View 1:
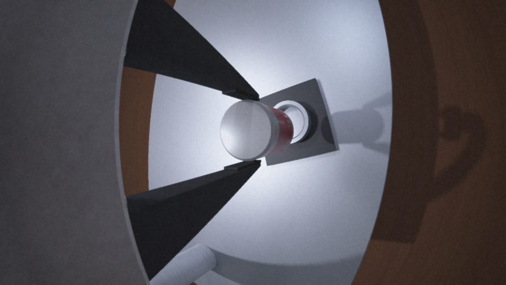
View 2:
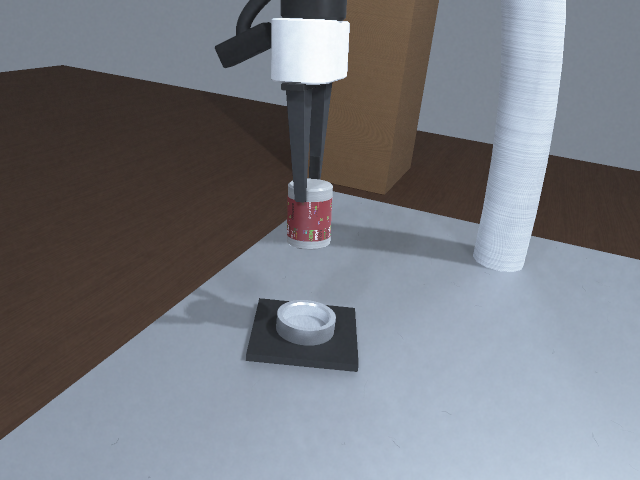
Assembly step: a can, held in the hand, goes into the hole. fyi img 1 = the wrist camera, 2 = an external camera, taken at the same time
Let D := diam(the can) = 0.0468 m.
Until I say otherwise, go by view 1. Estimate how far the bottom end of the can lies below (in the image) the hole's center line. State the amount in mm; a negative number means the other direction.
15
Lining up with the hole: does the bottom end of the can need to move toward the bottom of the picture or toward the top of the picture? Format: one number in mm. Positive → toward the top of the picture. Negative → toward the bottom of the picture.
15
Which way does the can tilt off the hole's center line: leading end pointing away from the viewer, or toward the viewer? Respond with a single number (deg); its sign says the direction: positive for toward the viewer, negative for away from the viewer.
-5
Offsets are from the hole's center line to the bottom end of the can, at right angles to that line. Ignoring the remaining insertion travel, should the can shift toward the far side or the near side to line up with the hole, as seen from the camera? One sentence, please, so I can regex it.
It should shift toward the far side.
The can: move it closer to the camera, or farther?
Farther
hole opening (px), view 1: (287, 121)
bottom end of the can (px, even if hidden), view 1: (273, 131)
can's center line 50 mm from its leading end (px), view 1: (252, 130)
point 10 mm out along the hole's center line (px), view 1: (284, 121)
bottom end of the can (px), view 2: (308, 242)
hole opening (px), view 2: (306, 314)
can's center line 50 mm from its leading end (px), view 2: (309, 198)
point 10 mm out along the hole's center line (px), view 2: (307, 306)
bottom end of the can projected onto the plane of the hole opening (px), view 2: (301, 304)
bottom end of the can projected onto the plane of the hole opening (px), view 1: (294, 134)
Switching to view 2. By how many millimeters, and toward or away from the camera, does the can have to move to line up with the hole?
20 mm toward the camera.
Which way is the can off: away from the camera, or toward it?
away
